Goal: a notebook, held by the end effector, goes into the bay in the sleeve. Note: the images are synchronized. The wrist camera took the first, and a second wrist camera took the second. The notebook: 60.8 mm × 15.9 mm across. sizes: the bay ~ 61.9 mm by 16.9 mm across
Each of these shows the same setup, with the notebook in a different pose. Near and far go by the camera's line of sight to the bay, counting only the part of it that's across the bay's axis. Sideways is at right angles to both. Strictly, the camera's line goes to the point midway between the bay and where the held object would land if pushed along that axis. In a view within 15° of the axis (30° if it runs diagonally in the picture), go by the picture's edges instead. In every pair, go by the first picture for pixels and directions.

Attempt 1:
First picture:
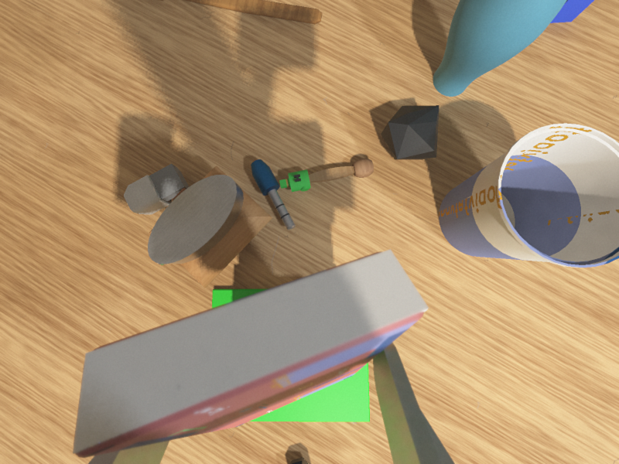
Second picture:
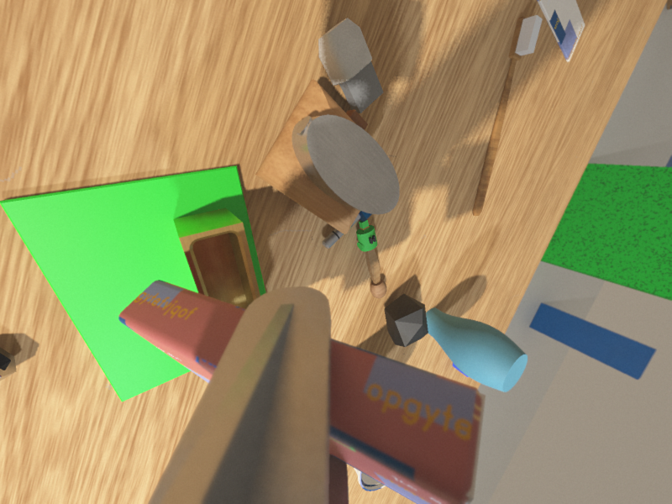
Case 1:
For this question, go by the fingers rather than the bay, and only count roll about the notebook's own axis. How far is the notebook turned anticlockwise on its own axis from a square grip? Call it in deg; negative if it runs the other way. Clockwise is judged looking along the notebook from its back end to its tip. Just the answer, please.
20

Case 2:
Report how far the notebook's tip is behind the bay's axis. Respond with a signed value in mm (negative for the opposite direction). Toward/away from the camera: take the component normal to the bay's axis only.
16.9
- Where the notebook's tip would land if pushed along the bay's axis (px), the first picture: (293, 373)
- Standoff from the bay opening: 9.6 mm

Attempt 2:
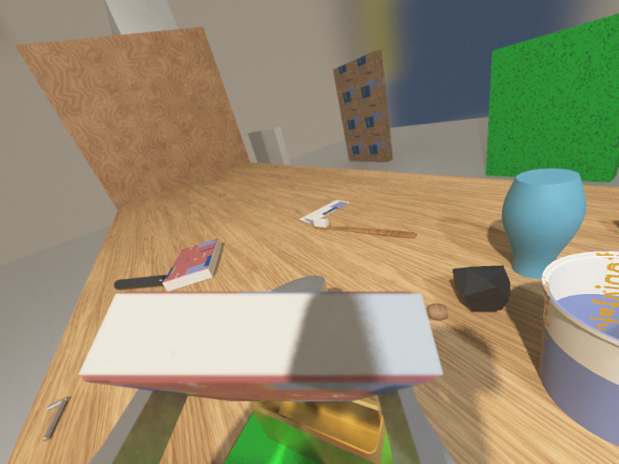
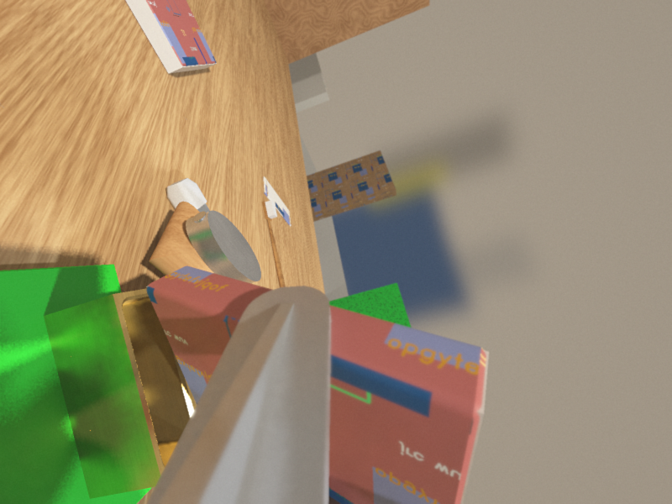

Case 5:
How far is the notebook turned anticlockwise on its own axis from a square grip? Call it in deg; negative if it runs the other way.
0

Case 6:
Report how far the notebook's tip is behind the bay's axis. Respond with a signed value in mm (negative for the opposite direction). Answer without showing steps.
6.4
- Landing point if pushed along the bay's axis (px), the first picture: (300, 401)
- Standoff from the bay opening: 16.3 mm

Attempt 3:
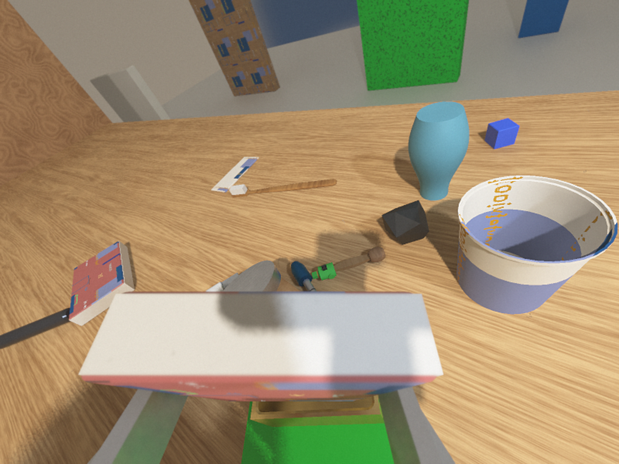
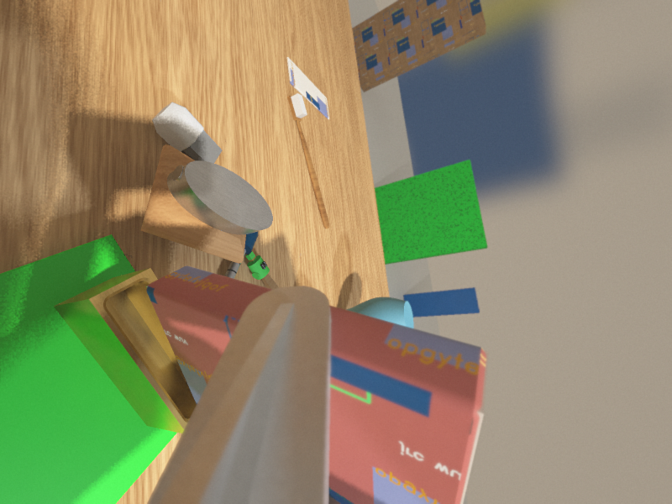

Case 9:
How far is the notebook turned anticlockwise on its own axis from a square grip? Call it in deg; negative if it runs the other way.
0
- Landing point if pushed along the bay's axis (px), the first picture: (304, 391)
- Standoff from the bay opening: 19.6 mm

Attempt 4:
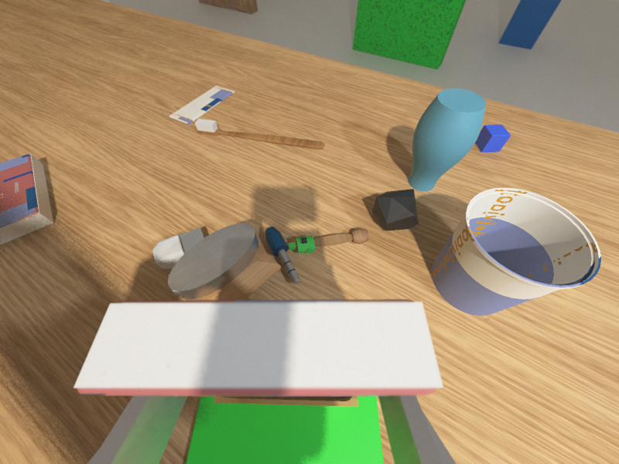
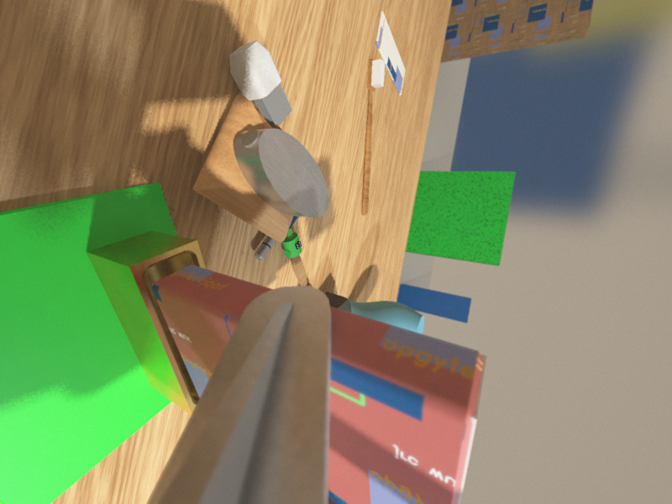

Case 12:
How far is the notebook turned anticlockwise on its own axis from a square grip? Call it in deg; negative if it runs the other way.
0

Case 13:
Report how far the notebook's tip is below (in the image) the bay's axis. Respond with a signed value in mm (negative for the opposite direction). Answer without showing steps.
0.4
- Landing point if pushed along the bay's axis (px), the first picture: (293, 377)
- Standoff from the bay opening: 1.4 mm
